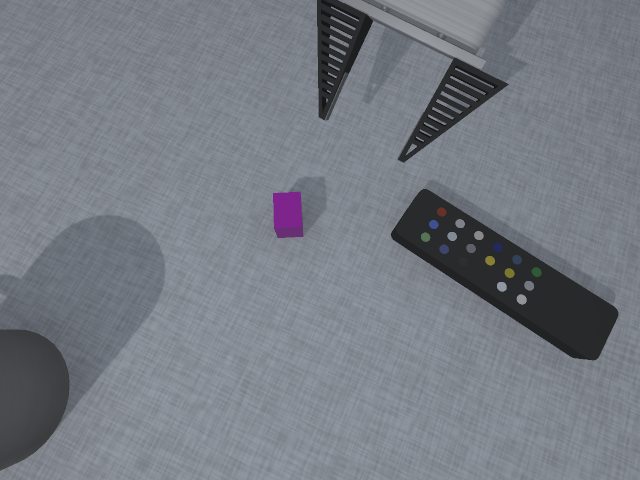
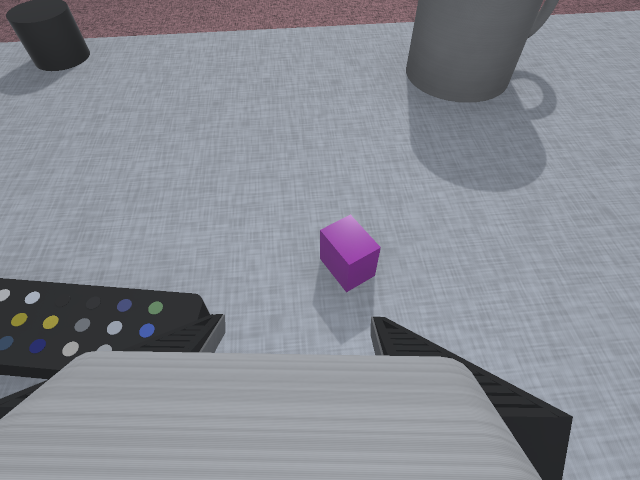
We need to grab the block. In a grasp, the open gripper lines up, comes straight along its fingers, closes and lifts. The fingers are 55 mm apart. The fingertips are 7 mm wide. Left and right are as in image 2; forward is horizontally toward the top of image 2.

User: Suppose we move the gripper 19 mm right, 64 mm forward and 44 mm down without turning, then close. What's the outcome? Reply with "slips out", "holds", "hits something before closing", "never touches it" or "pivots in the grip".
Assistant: holds

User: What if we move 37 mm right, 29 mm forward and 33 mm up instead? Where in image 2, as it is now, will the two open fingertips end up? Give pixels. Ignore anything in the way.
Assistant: (321, 209) and (476, 211)
